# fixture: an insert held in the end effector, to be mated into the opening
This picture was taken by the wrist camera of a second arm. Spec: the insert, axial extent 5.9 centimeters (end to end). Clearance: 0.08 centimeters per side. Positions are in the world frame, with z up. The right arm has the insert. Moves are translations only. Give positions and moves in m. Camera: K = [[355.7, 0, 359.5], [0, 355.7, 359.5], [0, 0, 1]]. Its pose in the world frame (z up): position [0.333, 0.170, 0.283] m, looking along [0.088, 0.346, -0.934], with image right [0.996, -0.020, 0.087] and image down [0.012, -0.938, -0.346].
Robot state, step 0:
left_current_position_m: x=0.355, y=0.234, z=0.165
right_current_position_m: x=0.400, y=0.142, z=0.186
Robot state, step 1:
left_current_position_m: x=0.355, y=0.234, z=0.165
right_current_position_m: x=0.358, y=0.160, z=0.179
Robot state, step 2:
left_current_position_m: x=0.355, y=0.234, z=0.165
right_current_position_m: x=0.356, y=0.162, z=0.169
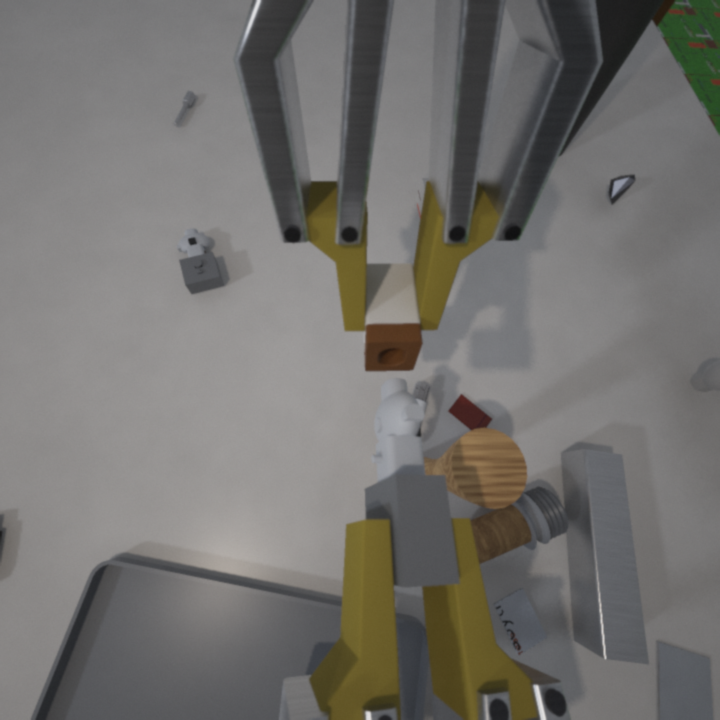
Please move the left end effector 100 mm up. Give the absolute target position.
x=0.355, y=0.234, z=0.265
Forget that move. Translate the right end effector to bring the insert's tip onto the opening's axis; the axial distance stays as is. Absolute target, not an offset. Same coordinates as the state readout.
x=0.355, y=0.162, z=0.173
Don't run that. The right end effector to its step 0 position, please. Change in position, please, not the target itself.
x=0.044, y=-0.020, z=0.017
